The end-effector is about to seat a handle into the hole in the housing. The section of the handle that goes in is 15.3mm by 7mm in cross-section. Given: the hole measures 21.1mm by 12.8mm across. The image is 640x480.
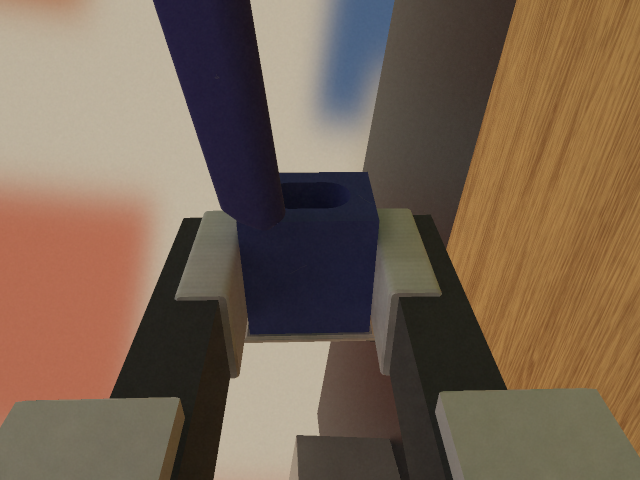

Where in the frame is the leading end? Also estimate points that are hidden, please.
(255, 219)
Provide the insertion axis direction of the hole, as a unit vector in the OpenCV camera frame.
[0.00, 0.81, 0.58]
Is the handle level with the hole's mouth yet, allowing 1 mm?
yes
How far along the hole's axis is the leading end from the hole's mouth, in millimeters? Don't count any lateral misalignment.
0.9 mm
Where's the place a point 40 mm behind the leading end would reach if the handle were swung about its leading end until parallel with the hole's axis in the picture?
(237, 24)
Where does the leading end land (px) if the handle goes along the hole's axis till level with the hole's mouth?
(255, 223)
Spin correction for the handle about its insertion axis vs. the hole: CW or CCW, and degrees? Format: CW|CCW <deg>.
CCW 27.8
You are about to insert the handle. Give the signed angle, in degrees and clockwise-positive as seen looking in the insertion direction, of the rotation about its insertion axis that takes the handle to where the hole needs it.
-27.8°
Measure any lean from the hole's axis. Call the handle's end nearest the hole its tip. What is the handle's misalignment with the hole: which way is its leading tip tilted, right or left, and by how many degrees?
Right, 4.7 degrees
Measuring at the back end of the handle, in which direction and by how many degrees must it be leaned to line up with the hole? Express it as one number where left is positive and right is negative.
-4.7°
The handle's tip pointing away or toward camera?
away
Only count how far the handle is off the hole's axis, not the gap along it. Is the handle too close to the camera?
Yes.
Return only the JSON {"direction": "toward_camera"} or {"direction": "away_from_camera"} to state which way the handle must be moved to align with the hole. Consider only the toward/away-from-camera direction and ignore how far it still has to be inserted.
{"direction": "away_from_camera"}
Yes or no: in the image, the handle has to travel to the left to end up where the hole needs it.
No
